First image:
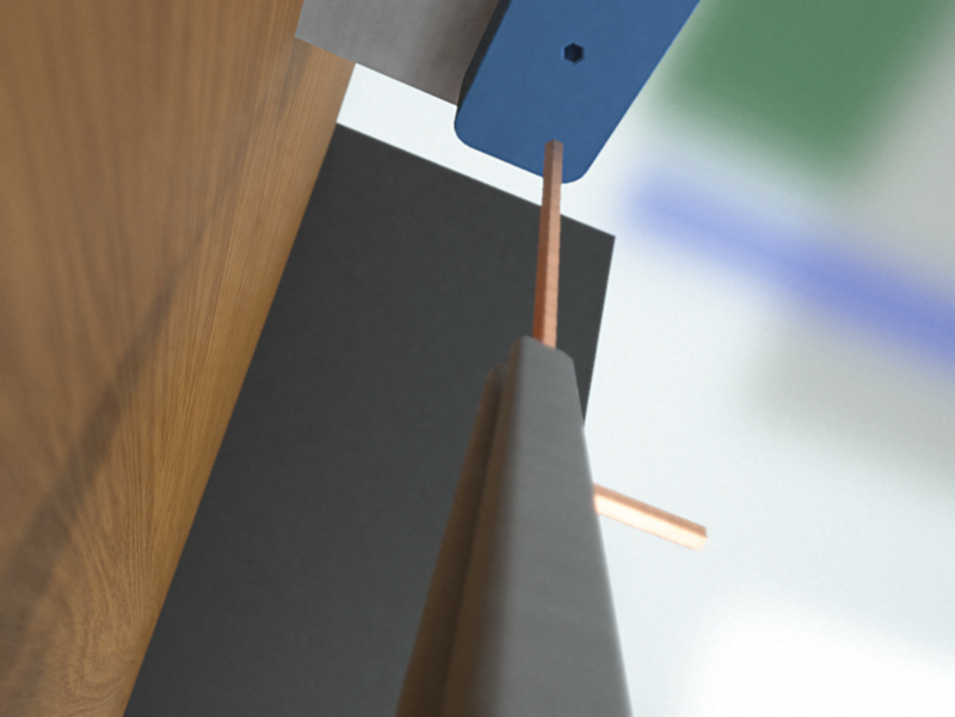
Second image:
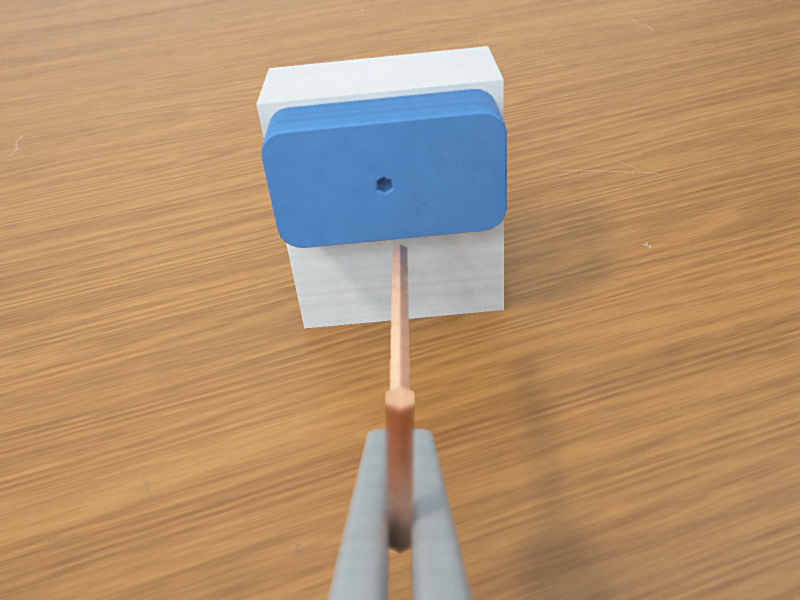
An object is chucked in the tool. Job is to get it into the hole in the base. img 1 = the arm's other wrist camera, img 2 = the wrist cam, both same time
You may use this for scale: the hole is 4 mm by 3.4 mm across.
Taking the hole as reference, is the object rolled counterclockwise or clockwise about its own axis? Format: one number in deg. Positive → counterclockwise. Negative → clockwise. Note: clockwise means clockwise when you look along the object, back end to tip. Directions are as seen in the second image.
-5

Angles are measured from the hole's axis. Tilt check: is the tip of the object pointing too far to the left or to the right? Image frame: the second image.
right

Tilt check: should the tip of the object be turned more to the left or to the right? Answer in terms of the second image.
left

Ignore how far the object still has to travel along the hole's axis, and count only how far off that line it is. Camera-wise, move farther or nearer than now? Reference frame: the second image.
Nearer

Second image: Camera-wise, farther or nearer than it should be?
Farther

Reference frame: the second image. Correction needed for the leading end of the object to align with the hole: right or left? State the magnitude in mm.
left, 2.5 mm

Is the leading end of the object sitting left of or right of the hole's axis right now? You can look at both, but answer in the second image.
right

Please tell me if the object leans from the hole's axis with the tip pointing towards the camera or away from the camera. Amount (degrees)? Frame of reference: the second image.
0°
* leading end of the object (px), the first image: (553, 147)
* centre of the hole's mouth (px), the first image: (572, 53)
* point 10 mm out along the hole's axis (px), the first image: (570, 83)
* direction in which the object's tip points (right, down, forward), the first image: [0.09, -0.74, 0.67]
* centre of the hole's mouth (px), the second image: (384, 185)
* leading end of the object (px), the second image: (400, 250)
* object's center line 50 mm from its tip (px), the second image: (400, 439)
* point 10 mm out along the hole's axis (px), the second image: (385, 206)
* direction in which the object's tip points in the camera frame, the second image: [0.00, -0.59, 0.81]
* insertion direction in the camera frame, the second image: [-0.04, -0.59, 0.81]
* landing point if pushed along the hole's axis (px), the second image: (395, 189)
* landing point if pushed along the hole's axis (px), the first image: (560, 62)

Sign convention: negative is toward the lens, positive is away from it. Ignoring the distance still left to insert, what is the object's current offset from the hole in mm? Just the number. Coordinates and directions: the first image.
1.7

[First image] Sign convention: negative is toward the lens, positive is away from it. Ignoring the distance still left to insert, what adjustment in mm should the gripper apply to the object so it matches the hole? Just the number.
-1.7
